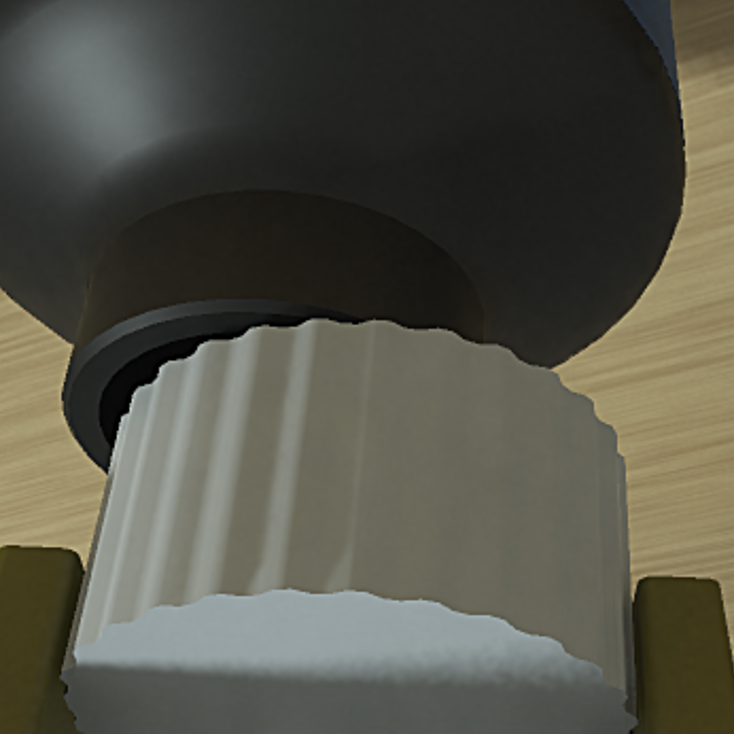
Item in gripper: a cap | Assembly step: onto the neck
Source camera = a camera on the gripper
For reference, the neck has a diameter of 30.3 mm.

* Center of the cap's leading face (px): (371,470)
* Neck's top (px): (271,434)
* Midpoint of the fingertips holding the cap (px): (359,616)
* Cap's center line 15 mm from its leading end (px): (352,674)
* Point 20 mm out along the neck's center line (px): (232,712)
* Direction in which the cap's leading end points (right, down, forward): [0.05, -0.71, 0.70]
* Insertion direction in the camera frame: [0.05, -0.71, 0.70]
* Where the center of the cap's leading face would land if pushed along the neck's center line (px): (372,456)
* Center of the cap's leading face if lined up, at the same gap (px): (269,448)
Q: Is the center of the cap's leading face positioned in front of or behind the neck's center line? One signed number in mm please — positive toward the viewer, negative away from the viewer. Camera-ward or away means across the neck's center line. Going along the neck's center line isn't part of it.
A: -2
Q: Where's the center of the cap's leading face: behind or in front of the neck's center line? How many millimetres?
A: Behind, 2 mm
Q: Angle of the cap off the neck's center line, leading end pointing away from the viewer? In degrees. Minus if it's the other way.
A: 0
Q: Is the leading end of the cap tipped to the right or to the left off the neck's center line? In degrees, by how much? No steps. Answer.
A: 0°
